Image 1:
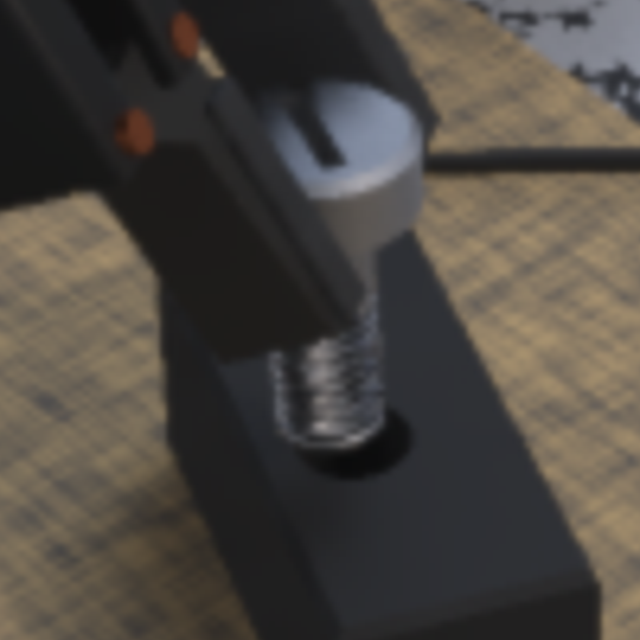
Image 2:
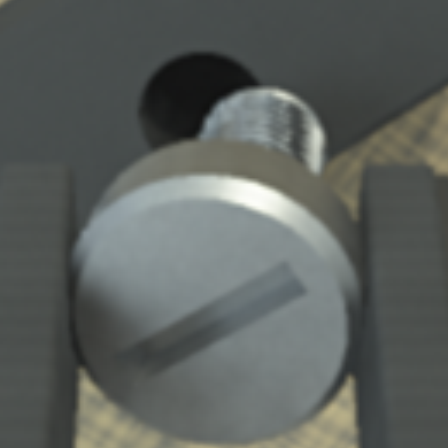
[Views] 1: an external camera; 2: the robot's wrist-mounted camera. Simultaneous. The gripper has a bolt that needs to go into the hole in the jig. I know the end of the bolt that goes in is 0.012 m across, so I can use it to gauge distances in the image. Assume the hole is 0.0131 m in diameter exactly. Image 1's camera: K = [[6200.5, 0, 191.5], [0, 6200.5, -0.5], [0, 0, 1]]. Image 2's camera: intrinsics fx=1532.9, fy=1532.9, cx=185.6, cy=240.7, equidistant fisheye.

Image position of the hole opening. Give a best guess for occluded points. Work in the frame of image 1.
(353, 439)

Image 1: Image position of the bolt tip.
(329, 420)

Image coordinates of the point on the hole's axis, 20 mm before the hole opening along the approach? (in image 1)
(346, 300)

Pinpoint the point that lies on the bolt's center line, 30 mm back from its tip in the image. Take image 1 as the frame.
(316, 187)

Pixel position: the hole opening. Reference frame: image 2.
(203, 113)

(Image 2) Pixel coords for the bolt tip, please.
(265, 144)

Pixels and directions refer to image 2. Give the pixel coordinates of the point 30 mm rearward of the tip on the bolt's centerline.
(222, 283)

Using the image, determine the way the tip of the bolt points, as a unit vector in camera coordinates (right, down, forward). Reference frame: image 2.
[0.16, -0.42, 0.90]

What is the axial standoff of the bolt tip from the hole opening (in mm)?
8.1 mm

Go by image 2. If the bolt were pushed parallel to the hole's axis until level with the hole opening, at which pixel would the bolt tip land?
(265, 119)

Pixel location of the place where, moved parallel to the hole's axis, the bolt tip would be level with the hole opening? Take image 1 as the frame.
(332, 475)

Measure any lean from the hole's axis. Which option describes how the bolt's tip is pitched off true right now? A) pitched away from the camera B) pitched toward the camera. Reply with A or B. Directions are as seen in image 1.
B

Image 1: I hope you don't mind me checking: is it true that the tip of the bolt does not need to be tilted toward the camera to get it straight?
Yes

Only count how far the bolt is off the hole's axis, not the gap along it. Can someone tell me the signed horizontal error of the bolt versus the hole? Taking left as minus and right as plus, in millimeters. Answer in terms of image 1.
-2.4 mm

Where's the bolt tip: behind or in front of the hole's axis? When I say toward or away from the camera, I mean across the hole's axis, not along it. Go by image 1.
In front

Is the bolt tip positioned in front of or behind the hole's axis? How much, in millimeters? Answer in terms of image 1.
In front, 5.8 mm
